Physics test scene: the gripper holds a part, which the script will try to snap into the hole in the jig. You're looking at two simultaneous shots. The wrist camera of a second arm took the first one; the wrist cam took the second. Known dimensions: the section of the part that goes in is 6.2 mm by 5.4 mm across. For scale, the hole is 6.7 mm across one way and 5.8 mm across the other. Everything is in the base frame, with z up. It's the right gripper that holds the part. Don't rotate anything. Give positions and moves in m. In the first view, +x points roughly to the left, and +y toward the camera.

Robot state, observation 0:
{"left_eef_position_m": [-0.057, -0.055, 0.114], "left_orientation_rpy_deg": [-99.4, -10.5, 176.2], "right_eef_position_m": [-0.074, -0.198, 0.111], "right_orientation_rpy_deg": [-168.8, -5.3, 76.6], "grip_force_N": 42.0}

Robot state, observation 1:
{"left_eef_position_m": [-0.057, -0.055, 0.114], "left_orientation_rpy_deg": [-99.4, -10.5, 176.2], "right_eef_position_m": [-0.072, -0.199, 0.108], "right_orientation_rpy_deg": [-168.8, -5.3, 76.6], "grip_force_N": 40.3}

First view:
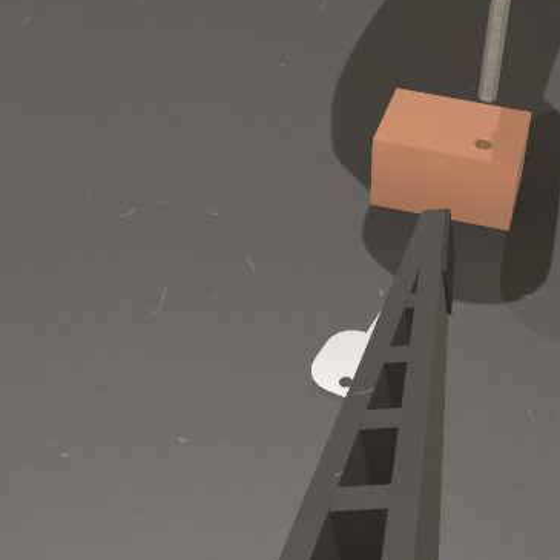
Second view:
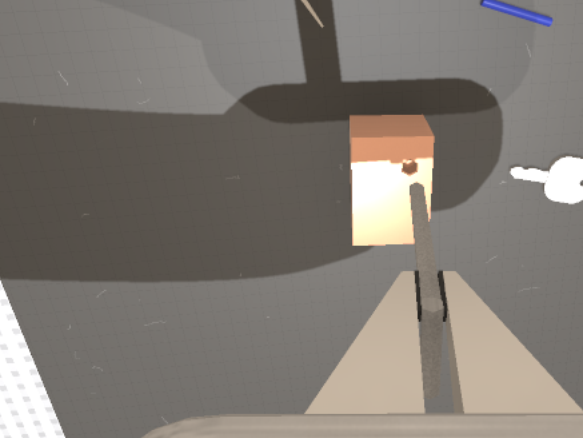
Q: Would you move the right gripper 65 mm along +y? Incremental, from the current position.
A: [0.000, 0.065, 0.000]
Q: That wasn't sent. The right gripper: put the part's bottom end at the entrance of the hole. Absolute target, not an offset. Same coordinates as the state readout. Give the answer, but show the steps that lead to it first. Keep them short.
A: Now at [-0.072, -0.199, 0.108]
Move by [-0.001, 0.000, -0.019]
x: -0.072 - 0.001 = -0.073
y: -0.199 + 0.000 = -0.199
z: 0.108 - 0.019 = 0.089
Final answer: [-0.073, -0.199, 0.089]
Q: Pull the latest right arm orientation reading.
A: [-168.8, -5.3, 76.6]
